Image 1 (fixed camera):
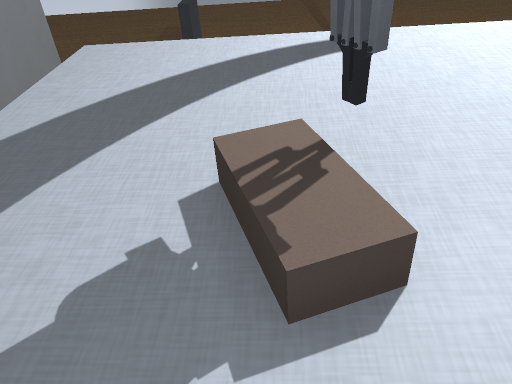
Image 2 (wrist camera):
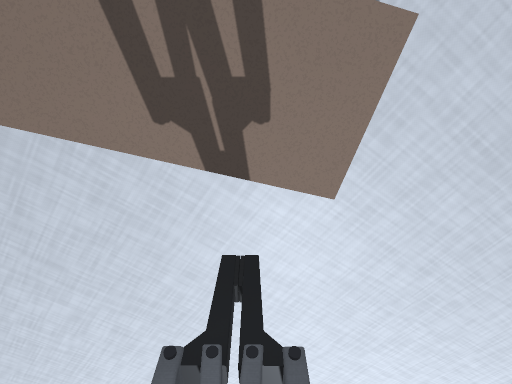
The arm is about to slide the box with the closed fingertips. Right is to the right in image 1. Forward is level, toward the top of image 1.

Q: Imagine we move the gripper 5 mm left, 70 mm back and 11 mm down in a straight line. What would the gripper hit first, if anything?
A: Nothing
